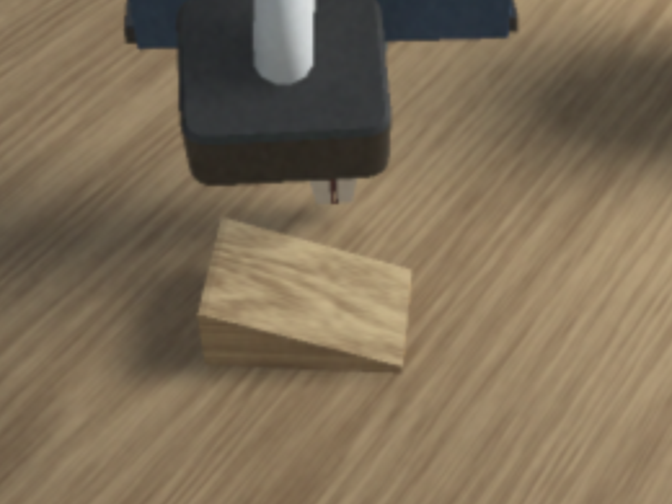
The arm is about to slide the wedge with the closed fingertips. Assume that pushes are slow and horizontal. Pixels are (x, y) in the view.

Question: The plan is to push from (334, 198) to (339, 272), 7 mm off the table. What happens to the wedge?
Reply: It slides, and turns clockwise by about 10° (seen from above).
